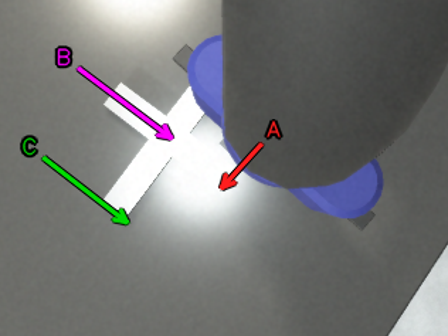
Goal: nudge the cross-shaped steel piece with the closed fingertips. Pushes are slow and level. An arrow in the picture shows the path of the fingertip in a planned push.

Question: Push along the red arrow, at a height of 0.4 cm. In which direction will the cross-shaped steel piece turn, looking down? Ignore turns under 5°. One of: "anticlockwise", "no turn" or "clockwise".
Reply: clockwise
